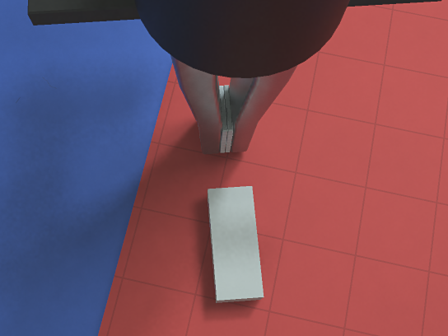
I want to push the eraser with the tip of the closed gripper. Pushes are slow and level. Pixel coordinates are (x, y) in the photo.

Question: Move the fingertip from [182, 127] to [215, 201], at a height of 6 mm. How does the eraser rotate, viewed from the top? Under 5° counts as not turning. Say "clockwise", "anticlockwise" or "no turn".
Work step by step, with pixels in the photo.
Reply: In the photo, it goes mostly down.
The center of mass is at [234, 244].
The push's line passes through the center of mass.
Pushing down, through the center of mass, slides it with almost no turn.
Answer: no turn
